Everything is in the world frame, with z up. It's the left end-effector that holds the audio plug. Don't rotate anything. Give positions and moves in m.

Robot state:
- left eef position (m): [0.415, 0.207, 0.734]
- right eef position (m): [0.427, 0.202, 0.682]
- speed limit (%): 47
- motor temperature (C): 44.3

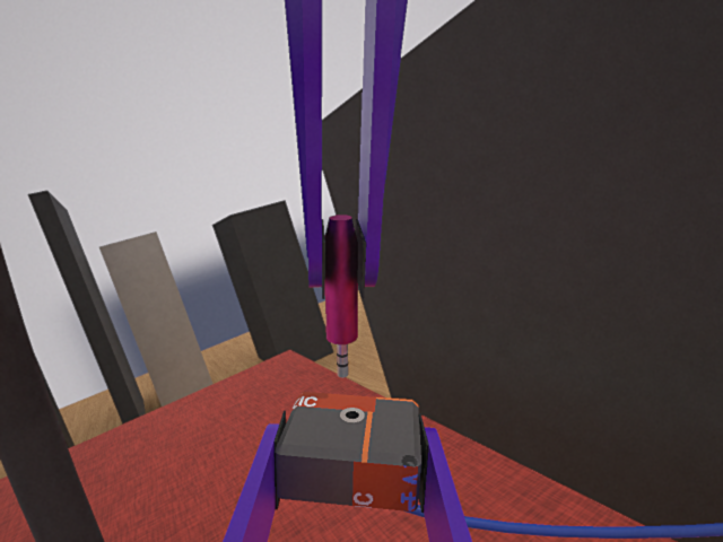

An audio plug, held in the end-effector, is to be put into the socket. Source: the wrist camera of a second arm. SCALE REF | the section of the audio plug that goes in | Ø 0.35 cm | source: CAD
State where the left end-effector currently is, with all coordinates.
[0.415, 0.207, 0.734]
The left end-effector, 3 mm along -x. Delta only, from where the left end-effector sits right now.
[-0.003, 0.000, 0.000]
